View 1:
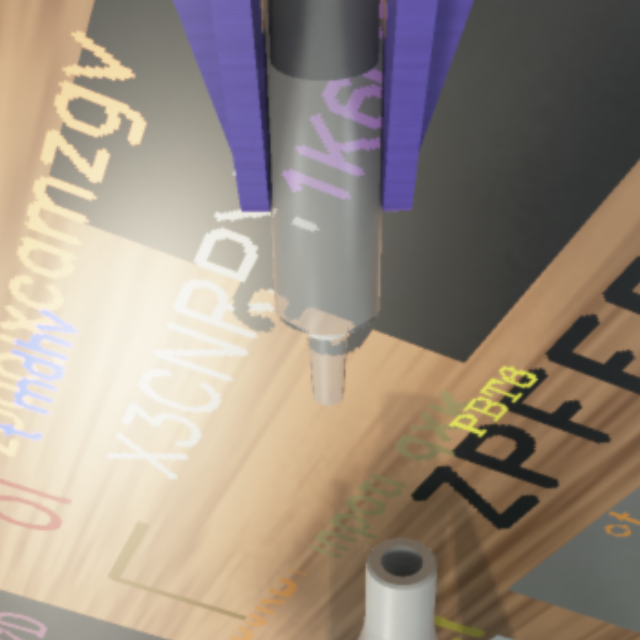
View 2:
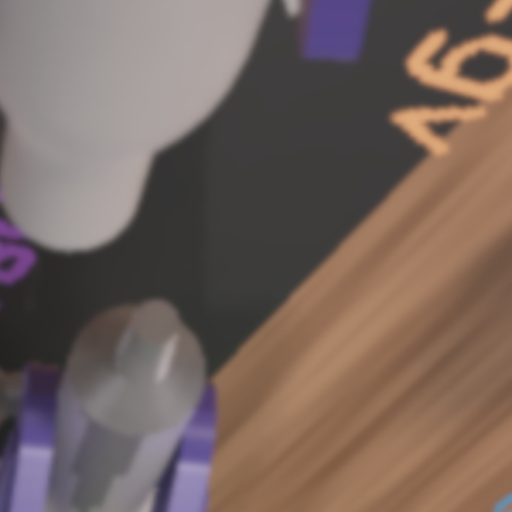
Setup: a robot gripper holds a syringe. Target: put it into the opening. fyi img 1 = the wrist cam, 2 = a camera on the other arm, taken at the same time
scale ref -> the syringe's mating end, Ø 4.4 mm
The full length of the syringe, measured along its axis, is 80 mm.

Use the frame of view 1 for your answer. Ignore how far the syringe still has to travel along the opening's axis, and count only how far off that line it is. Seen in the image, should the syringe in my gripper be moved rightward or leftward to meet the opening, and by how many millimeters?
Rightward, 9.1 mm
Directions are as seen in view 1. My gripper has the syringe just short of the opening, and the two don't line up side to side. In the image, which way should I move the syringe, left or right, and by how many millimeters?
Right, 9.1 mm
